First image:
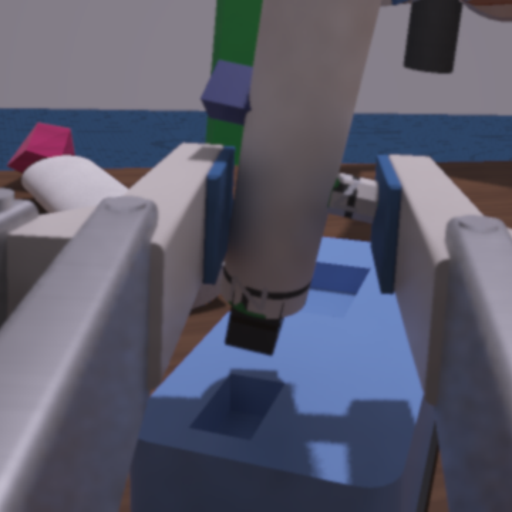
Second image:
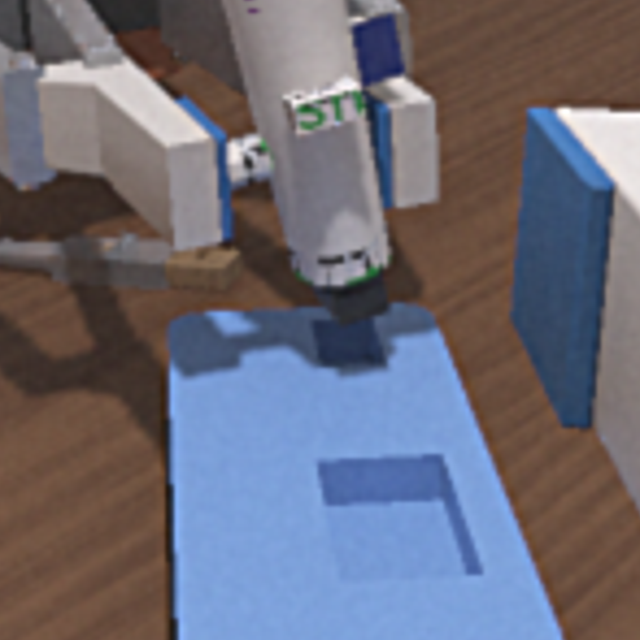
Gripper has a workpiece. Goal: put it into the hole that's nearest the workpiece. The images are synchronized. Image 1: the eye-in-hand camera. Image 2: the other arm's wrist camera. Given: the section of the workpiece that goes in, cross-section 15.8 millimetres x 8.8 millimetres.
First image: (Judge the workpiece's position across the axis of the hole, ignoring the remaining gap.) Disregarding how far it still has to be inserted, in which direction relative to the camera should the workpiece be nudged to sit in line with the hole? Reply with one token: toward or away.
toward

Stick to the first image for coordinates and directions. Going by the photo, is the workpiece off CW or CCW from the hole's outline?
It's off 10° CCW.

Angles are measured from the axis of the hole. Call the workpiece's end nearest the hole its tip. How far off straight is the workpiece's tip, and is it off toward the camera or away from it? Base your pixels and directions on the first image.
4°, away from the camera

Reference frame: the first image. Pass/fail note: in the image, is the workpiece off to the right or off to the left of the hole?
Off to the right

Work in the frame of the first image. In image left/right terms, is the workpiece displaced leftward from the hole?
No

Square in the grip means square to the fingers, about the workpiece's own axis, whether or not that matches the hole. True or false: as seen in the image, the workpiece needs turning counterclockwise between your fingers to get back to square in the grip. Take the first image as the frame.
True

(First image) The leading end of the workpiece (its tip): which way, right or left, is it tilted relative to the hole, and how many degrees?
Left, 10°

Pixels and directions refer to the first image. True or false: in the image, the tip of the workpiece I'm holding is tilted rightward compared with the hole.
False

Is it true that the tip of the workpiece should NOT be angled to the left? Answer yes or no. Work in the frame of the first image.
yes
